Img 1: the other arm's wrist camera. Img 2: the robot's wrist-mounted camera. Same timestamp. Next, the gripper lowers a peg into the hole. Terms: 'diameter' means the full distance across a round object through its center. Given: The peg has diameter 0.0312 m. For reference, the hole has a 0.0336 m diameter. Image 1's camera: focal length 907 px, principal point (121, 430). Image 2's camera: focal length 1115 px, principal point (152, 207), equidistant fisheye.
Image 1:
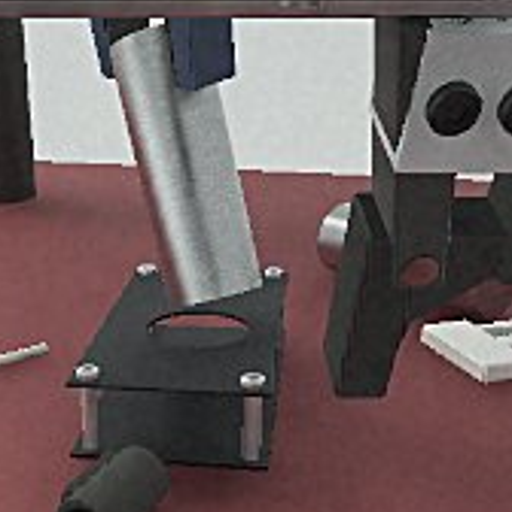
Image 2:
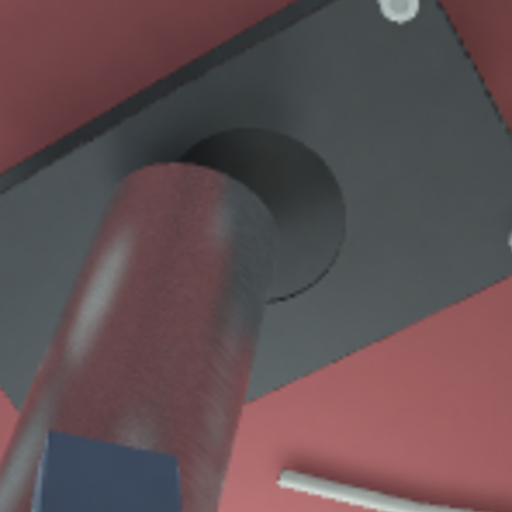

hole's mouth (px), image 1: (197, 328)
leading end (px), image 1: (216, 296)
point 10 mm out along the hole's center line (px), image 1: (197, 299)
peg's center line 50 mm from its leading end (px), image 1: (181, 144)
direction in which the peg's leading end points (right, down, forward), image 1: [0.24, 0.96, 0.16]
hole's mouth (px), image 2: (251, 218)
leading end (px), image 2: (190, 234)
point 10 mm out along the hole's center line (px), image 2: (246, 239)
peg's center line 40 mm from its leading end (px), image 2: (132, 414)
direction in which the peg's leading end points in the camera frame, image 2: [0.24, -0.65, 0.72]
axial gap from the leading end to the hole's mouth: 8.0 mm
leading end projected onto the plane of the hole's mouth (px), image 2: (196, 217)
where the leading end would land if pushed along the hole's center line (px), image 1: (215, 319)

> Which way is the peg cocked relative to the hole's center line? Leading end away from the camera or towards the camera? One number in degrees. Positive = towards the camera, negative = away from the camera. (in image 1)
17

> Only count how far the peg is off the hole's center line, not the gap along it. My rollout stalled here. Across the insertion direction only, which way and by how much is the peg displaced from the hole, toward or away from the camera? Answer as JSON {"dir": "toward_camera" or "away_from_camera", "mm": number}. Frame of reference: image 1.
{"dir": "away_from_camera", "mm": 7.9}

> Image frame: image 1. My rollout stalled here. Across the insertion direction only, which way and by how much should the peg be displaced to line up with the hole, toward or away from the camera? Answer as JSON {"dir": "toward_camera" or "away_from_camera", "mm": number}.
{"dir": "toward_camera", "mm": 7.9}

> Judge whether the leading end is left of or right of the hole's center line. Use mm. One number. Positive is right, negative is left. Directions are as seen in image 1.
5.9

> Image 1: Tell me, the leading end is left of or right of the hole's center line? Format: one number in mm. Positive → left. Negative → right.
-5.9

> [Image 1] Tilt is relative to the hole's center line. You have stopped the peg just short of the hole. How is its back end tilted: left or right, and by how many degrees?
Left, 13°

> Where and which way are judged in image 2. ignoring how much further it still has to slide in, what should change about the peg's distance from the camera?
make it closer

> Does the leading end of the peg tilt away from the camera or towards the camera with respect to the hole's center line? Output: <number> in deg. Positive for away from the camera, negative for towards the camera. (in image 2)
-22

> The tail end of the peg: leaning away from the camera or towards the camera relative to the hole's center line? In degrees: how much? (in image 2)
away, 22°
